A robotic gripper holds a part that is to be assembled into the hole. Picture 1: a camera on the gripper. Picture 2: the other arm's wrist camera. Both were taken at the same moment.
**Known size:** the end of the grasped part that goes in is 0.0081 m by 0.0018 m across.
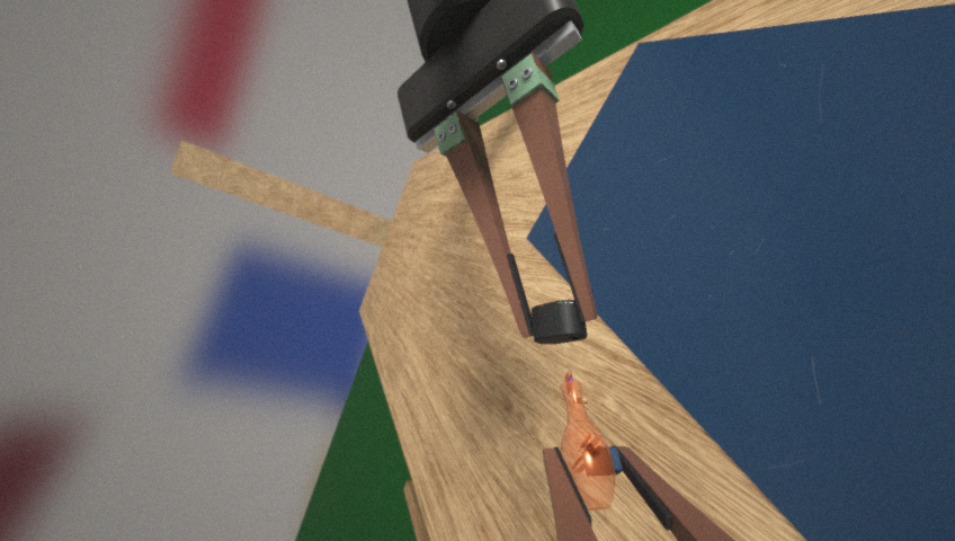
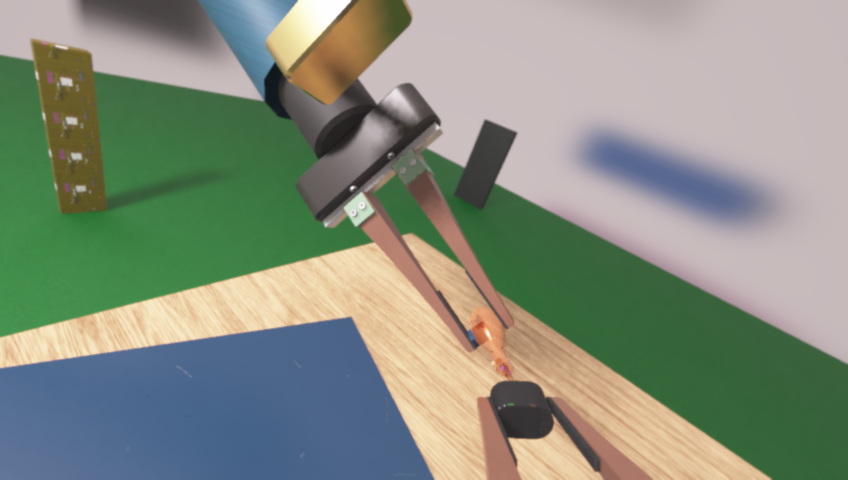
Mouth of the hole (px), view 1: [574, 338]
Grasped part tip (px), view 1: [568, 374]
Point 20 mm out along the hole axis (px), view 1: [580, 384]
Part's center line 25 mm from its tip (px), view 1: [580, 432]
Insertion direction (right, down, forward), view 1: [-0.02, -0.92, 0.38]
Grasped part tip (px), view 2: [508, 377]
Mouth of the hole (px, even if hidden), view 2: [501, 395]
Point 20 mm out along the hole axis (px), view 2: [495, 367]
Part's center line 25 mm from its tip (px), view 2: [493, 342]
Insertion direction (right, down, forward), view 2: [-0.08, 0.28, -0.96]
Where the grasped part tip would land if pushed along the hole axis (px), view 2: [514, 399]
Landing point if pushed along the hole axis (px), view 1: [564, 340]
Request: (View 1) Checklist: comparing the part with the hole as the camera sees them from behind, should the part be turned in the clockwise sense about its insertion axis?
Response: No
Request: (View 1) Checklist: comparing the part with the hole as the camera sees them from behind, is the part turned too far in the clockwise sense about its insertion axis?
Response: Yes
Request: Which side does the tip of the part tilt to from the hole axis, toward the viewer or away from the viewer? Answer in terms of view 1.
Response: Away
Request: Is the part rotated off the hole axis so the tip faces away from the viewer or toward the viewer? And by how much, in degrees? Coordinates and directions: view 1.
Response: 15.9° away
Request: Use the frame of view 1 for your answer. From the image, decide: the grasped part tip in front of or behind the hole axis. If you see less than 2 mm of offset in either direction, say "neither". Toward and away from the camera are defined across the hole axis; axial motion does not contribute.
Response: Behind
